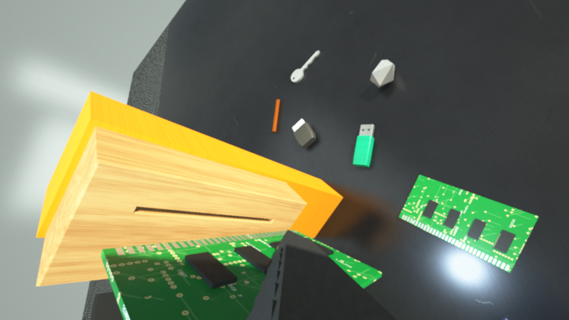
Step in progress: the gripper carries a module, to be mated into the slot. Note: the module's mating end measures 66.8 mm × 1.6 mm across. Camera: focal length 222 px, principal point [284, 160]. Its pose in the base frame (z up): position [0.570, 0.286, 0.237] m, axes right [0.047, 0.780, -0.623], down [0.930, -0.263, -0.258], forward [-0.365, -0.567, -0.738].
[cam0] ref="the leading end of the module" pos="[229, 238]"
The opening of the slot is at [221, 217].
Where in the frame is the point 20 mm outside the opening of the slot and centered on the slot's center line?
[241, 251]
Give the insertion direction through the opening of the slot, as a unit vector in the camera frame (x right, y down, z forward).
[-0.57, -0.49, 0.66]
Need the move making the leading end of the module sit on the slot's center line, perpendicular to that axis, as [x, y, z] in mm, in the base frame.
[6.1, -6.4, -12.2]
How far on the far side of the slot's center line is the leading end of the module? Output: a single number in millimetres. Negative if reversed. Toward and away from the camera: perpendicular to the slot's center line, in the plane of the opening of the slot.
-15.0
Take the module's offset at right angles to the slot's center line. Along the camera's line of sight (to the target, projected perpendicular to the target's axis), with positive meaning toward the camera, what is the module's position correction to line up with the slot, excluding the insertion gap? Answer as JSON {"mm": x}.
{"mm": -15.0}
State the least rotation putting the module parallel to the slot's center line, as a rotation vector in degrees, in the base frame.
[0, 0, -21]
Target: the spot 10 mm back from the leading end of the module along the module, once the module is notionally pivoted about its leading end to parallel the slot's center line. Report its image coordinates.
[243, 262]
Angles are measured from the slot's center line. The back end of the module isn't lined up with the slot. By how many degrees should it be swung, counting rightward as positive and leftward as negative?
-15.8°
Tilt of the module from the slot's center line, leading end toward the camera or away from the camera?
Away
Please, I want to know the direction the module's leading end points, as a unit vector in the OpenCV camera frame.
[-0.72, -0.15, 0.68]
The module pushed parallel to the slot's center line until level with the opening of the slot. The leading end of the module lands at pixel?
[206, 197]
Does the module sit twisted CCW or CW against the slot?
It sits twisted 5.6° CCW.
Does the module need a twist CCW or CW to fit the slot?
It needs a 5.6° twist CW.
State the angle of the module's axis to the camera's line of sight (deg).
42.7
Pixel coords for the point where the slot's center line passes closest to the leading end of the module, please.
[244, 256]
